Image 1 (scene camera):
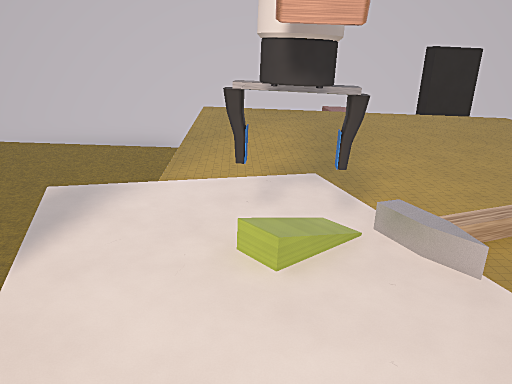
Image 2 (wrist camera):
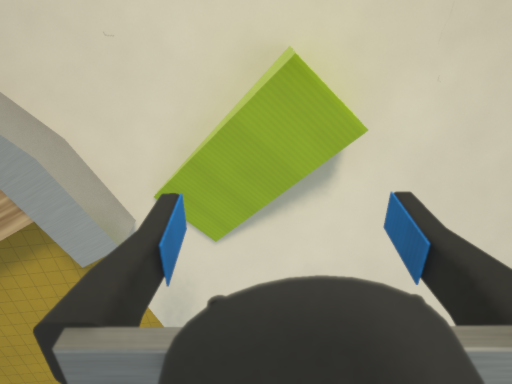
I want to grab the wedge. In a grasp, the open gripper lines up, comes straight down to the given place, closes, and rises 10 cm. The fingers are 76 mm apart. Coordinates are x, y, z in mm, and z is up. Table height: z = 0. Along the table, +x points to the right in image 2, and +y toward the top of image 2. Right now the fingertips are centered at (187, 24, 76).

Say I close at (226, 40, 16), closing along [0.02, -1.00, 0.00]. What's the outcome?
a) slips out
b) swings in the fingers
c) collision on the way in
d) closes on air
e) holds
a
